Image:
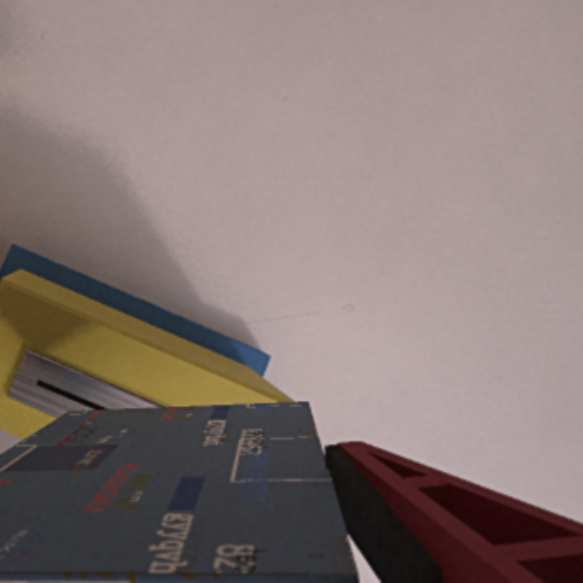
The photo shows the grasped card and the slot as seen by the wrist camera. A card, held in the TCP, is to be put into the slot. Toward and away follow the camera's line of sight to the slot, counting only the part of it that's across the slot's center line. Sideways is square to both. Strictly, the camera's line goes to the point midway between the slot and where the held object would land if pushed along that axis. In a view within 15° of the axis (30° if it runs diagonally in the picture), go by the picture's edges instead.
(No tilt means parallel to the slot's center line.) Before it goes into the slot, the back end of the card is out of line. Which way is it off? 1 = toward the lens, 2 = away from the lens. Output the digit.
1
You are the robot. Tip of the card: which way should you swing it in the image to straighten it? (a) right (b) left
b
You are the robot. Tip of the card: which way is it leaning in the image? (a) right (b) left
a
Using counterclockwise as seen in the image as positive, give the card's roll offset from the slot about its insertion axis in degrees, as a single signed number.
27.7
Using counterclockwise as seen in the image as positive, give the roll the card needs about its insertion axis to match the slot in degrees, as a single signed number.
-27.7
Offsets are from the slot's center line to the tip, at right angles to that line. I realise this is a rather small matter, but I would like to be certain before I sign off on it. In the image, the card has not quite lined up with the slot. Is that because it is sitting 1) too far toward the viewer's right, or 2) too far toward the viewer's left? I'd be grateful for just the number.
1
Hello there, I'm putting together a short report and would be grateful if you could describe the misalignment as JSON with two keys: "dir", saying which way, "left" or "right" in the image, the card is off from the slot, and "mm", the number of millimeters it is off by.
{"dir": "right", "mm": 11.2}
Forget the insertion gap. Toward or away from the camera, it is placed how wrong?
Too much toward the camera
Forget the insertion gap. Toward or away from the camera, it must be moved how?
Away from the camera
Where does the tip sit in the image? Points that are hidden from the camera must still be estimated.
(185, 408)
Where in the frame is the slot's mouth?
(139, 425)
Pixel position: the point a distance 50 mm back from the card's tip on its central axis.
(140, 471)
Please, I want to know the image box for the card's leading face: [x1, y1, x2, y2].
[75, 401, 302, 414]
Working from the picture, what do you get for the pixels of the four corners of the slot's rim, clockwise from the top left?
(41, 380), (238, 463), (236, 469), (39, 386)
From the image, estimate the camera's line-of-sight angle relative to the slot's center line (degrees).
16.1°
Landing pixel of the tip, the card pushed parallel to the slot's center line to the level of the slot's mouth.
(174, 392)
